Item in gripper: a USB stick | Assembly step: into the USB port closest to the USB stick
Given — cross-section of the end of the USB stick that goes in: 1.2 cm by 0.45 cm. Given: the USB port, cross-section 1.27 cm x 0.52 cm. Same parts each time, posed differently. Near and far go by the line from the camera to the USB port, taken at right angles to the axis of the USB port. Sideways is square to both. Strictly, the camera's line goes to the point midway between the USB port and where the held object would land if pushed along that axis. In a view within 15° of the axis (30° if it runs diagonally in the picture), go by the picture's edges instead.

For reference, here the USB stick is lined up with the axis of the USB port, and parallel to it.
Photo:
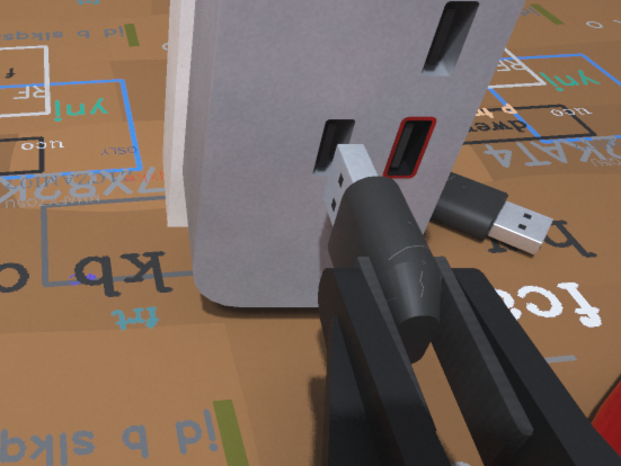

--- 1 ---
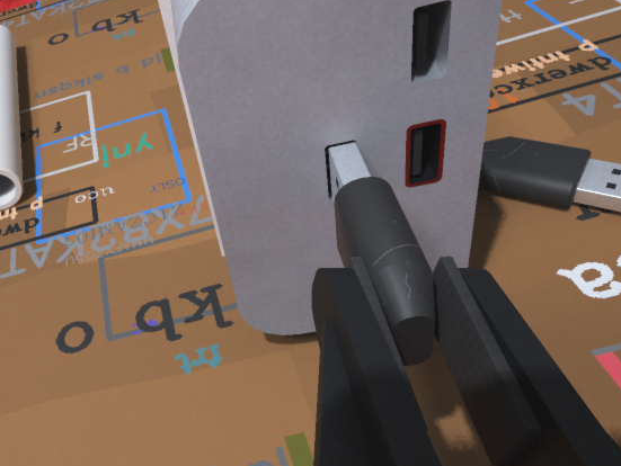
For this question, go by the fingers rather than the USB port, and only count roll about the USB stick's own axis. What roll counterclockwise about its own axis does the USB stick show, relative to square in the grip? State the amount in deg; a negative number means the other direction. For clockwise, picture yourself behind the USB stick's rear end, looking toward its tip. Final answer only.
15.5
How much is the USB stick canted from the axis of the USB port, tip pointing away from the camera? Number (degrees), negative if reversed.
-0.1
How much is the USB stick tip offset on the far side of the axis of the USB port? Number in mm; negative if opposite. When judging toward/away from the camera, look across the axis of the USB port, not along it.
-0.1
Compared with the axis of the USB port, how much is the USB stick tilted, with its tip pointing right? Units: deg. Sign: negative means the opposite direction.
-0.1
